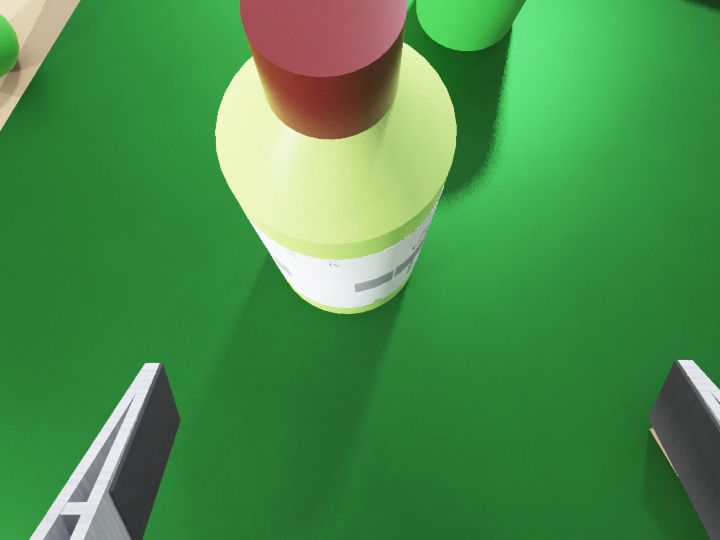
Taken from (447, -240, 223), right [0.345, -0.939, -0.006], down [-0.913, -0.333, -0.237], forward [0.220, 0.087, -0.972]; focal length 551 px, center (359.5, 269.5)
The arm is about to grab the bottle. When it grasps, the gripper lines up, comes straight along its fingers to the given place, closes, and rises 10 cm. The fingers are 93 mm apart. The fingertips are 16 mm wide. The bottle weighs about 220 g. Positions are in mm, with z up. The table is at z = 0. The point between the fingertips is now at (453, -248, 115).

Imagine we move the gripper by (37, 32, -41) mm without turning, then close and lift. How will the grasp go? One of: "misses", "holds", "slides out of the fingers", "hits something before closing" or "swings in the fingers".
holds

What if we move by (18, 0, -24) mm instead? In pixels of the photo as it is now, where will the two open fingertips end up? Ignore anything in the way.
(238, 323) and (624, 320)

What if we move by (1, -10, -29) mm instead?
(254, 405) and (640, 403)
